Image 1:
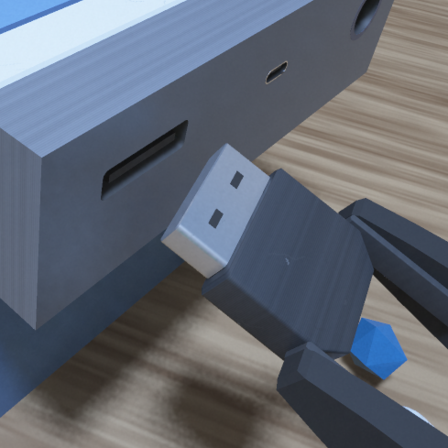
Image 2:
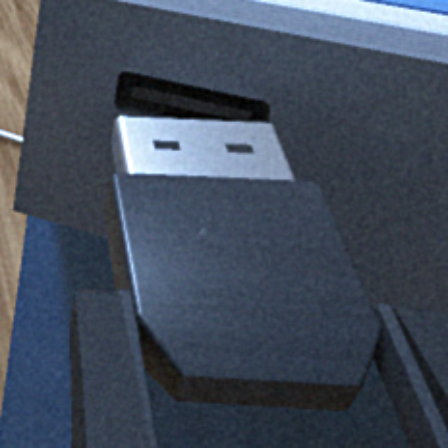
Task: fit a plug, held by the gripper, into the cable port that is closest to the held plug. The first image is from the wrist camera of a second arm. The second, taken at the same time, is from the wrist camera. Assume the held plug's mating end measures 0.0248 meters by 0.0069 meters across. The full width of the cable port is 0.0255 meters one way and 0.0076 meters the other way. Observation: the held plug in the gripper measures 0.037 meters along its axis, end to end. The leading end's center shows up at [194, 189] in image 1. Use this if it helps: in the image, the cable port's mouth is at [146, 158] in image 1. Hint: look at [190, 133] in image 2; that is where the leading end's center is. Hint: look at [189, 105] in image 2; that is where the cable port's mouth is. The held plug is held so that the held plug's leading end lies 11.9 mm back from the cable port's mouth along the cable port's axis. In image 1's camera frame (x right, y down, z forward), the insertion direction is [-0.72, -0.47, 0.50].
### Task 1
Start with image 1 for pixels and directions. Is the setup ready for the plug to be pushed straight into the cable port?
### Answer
No. Swing the plug's tail end 5.6 deg toward the top of the picture and 29.8 deg nearer to the camera, pivoting on its leading end. Then guide it straight in.
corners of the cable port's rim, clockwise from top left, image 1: [103, 173], [189, 117], [183, 146], [100, 203]
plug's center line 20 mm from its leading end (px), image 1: [278, 256]
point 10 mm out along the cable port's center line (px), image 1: [186, 185]
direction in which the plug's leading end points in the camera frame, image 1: [-0.78, -0.62, 0.01]
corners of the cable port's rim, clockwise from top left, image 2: [118, 69], [271, 102], [264, 144], [112, 108]
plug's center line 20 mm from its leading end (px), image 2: [225, 253]
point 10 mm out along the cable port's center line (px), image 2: [190, 129]
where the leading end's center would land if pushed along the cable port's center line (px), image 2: [189, 104]
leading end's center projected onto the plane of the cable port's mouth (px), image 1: [146, 157]
